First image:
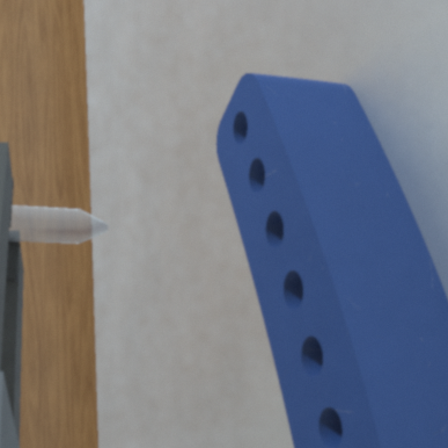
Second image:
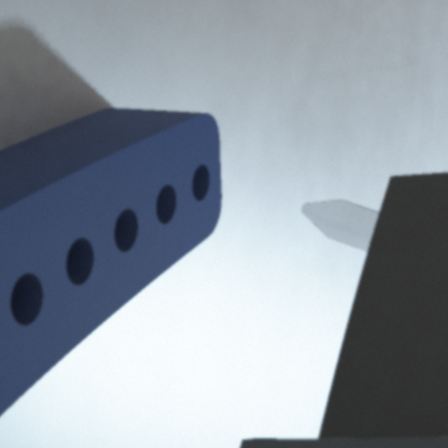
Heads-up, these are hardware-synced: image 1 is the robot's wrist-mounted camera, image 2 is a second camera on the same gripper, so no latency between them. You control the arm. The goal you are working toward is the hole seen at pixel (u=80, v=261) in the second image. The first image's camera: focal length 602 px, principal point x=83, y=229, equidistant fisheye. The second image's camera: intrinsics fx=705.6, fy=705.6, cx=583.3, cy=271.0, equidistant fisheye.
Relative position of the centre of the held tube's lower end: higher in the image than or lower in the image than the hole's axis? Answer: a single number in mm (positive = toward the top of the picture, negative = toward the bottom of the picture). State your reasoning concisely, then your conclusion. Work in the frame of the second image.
Leading end at x=303, y=207, hole at x=80, y=261
Gap along the axis ≈ 42.1 mm
Pushed straight in, it lands at x=137, y=189
Its miss has a component of 79.4 px toward the top of the picture
Scale that way ≈ 4.76 px/mm
Offset = 79.4 / 4.76 = 16.7 mm
Answer: +16.7
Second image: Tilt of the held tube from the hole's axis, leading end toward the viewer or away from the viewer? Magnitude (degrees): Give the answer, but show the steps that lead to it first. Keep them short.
If it were straight, the held tube would be seen about 69° from end-on
It's seen about 70° from end-on
Its back end leans 70 - 69 = 1° away from the viewer, so its leading end points toward the viewer
Answer: 1° toward
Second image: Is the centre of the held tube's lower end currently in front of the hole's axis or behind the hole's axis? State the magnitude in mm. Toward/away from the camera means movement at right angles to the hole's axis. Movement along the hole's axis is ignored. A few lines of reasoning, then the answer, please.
The second image: leading end at x=303, y=207, hole at x=80, y=261
The first image: leading end at x=106, y=227, hole at x=293, y=290
Let g be the gap along the axis, d the offset away from the second image's camera, and s the offset downward in the second image
s ≈ -16.7 mm
In the second image it looks 43.4 mm out along the axis: 0.78 g + 0.62 d + 0.04 s = 43.4
In the first image it looks -17.5 mm across the axis (down is positive): -1.0 d - 0.03 s = -17.5
Solving: g = 42.2 mm, d = 18.0 mm
Answer: 18.0 mm behind
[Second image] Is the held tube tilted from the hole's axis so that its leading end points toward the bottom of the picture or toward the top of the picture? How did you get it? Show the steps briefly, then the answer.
Leading end at x=303, y=207
10 mm back along its center line: x=346, y=222
If it were straight, that would be at x=348, y=213
The difference has a component of 9.8 px toward the bottom of the picture
At about 4.98 px/mm, that's 9.8 / 4.98 = 2.0 mm
Its back end leans asin(2.0 / 10) = 12° that way, so its leading end points toward the top of the picture
Answer: up
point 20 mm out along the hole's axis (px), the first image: x=218, y=293
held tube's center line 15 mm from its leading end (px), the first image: x=49, y=225
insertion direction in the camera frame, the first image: [0.98, -0.01, 0.19]
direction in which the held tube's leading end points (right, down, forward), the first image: [0.93, 0.04, 0.37]
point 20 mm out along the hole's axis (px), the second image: x=157, y=274
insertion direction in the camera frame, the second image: [-0.99, -0.13, -0.04]
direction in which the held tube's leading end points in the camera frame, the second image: [-0.95, -0.32, -0.05]
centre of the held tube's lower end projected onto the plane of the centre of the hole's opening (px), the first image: x=257, y=226
